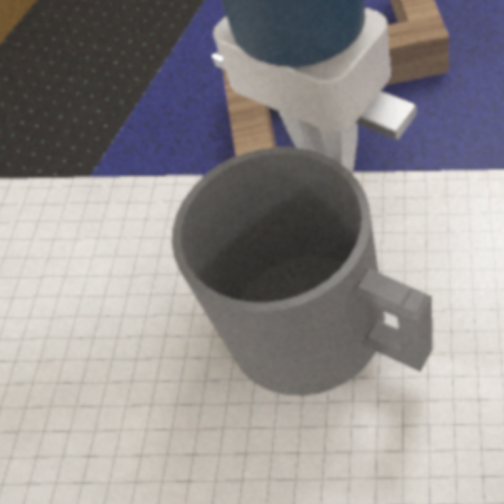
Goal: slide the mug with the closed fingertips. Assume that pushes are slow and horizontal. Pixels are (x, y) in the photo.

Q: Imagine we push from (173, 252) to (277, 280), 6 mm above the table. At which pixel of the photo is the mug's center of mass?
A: (305, 290)

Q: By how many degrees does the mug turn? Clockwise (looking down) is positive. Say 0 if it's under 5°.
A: 8
